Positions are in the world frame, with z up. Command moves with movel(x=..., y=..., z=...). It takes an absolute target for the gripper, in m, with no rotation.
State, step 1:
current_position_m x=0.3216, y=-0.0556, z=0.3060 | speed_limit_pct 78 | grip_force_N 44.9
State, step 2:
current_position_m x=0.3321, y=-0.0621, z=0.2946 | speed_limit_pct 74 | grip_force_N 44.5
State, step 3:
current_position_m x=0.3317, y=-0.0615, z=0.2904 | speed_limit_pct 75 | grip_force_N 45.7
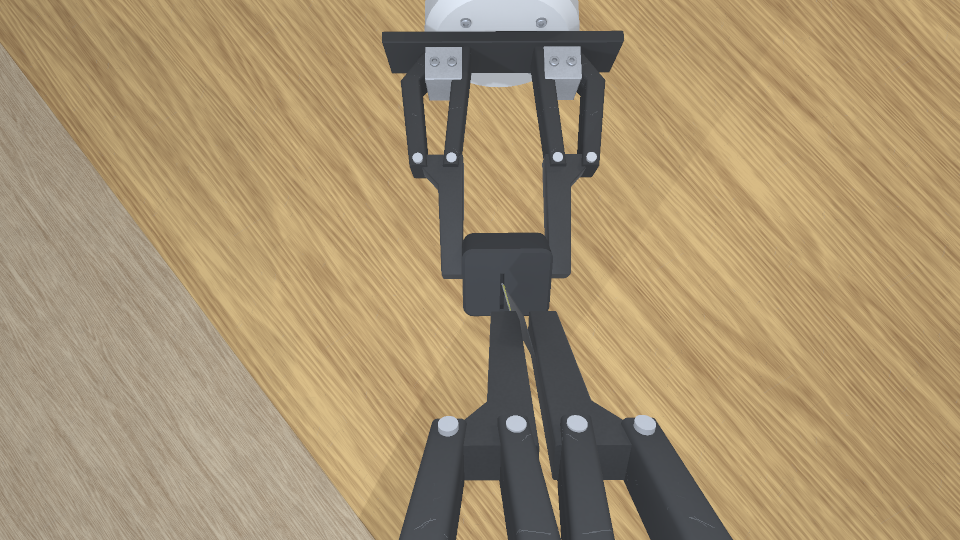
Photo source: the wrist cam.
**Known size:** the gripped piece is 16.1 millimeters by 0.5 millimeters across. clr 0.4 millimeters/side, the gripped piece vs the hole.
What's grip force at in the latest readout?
45.7 N
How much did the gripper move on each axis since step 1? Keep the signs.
x=0.0101, y=-0.0059, z=-0.0156
